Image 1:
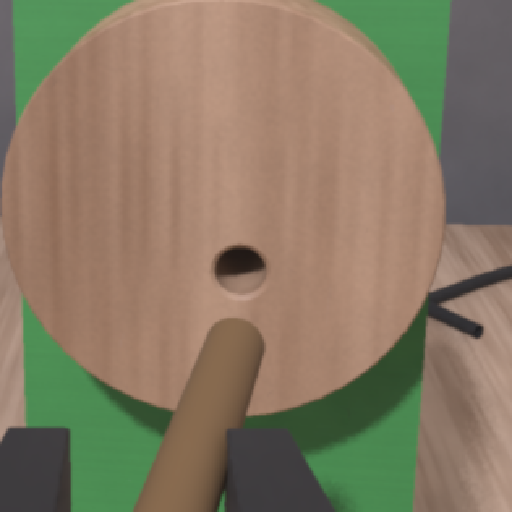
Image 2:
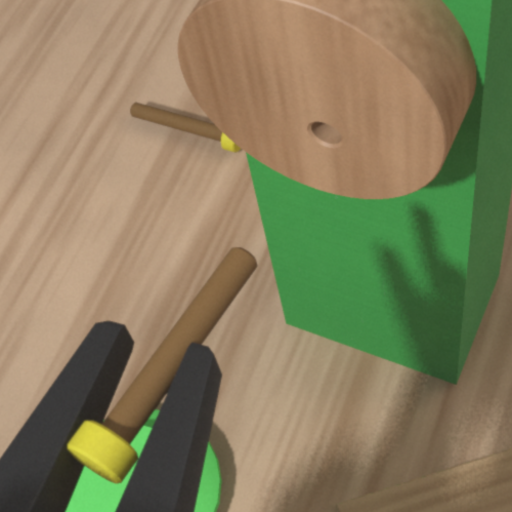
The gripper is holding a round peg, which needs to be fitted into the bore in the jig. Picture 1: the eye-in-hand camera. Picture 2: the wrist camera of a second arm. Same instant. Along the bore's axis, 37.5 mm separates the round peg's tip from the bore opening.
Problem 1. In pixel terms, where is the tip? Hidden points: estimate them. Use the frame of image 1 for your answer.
[236, 341]
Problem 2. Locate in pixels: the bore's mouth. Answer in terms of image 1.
[240, 272]
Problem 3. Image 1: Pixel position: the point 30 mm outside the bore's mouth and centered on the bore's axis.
[235, 375]
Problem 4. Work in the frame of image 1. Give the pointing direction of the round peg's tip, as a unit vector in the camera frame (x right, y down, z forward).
[0.24, -0.24, 0.94]
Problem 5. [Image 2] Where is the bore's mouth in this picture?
[325, 134]
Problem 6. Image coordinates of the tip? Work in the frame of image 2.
[246, 255]
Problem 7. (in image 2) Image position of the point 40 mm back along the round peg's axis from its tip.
[122, 425]
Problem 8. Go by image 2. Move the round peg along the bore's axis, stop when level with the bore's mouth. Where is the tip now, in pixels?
[323, 112]
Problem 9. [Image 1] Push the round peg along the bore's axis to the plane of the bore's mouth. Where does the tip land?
[242, 220]
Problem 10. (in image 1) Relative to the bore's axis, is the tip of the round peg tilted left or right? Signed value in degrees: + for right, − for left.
7
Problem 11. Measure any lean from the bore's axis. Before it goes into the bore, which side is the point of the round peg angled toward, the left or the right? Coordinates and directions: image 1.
It's angled toward the right.
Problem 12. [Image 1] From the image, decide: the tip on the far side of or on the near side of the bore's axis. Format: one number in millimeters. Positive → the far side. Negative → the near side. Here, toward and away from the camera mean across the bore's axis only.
-7.8
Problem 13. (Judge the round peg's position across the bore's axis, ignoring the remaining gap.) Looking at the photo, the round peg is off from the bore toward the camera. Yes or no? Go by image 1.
Yes
